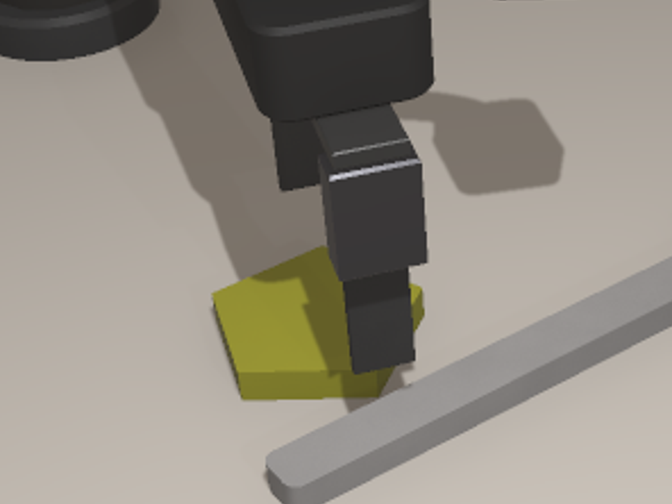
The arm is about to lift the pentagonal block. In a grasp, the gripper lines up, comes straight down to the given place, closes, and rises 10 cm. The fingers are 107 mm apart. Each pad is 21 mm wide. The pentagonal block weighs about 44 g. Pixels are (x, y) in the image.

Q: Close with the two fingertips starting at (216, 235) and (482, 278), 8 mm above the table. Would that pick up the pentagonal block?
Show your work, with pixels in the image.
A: Way in: clear.
The fingers overlap it by 5 mm from their tips.
They meet a corner or a slope.
That's too steep for friction to hold.
Answer: No
